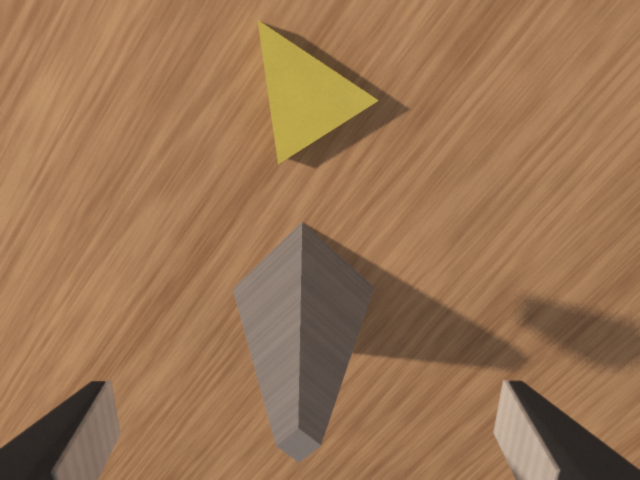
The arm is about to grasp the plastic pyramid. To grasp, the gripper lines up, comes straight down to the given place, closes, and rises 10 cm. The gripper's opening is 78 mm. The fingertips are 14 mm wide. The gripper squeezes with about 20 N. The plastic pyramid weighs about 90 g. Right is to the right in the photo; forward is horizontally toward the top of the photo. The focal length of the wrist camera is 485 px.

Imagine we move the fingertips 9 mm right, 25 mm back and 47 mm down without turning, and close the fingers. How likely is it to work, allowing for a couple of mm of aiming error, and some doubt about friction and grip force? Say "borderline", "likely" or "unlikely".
unlikely

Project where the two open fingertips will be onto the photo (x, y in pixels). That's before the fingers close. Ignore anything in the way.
(215, 366) and (463, 366)
